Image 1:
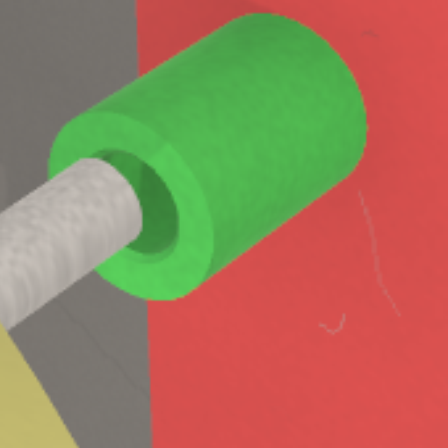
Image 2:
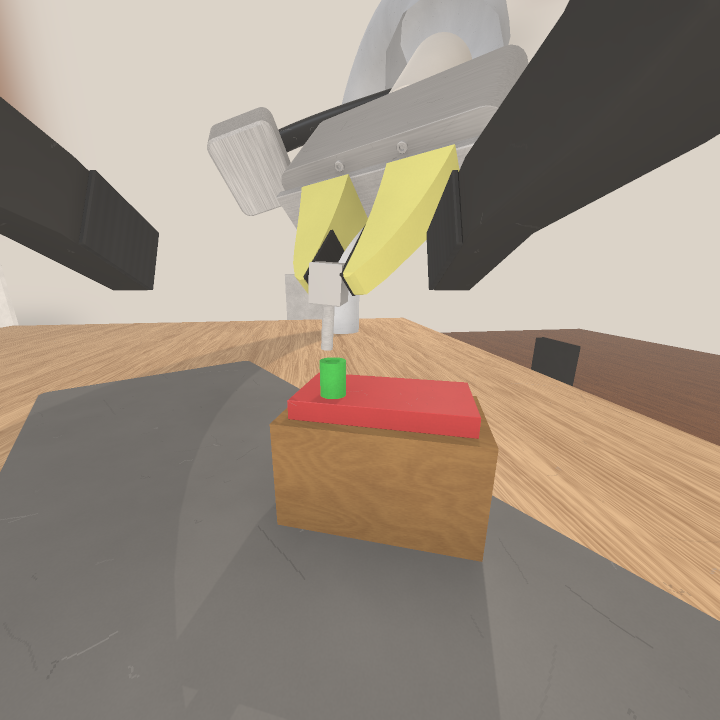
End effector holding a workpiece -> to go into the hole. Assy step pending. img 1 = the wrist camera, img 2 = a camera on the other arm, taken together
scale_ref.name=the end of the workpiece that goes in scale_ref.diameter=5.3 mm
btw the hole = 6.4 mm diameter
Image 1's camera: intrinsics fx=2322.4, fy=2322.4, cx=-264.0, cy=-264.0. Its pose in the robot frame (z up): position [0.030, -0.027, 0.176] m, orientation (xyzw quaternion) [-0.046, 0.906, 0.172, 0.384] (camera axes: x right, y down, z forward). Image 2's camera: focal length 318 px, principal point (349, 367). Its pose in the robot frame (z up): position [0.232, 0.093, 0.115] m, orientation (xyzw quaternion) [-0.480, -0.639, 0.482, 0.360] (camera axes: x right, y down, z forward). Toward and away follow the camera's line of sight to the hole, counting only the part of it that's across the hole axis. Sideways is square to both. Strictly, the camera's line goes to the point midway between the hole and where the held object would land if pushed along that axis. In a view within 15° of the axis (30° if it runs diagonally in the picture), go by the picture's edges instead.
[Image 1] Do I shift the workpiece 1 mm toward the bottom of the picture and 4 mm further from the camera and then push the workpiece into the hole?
Not yet. Tilt the workpiece's tail end 6 degrees nearer to the camera, pivoting on its tip. Then make that move, and push it straight in.
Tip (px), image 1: (105, 200)
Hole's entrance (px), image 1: (128, 206)
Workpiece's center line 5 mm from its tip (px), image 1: (46, 241)
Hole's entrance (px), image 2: (332, 360)
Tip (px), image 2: (326, 348)
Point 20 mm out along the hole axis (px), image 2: (331, 315)
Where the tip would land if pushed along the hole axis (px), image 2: (327, 358)
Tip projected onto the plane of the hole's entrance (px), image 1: (155, 166)
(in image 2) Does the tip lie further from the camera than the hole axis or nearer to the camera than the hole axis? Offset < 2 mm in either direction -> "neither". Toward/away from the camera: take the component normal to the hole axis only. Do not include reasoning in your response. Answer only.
Further
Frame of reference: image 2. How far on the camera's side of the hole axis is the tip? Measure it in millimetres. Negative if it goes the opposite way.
-3
